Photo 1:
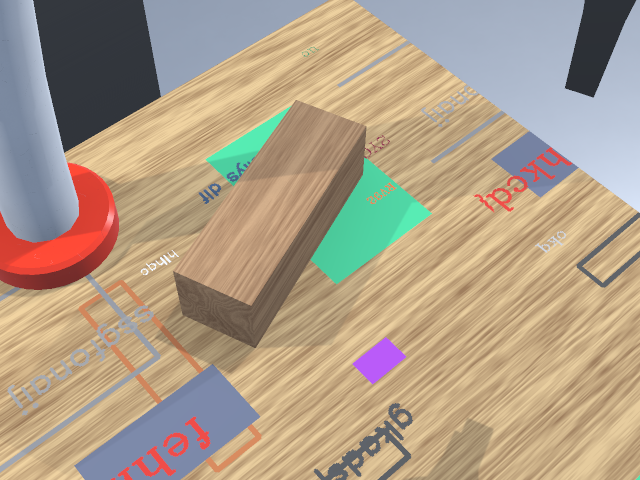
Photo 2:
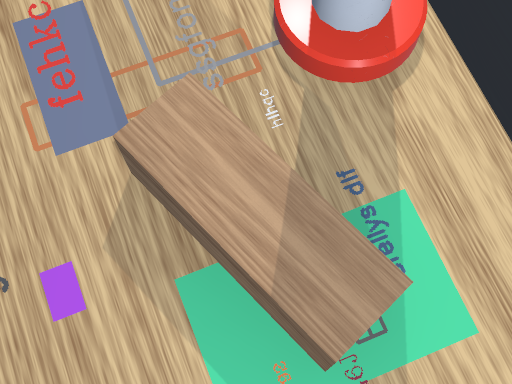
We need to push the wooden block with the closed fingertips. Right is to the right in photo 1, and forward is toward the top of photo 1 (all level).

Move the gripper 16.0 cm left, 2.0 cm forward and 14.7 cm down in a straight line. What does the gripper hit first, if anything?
Nothing
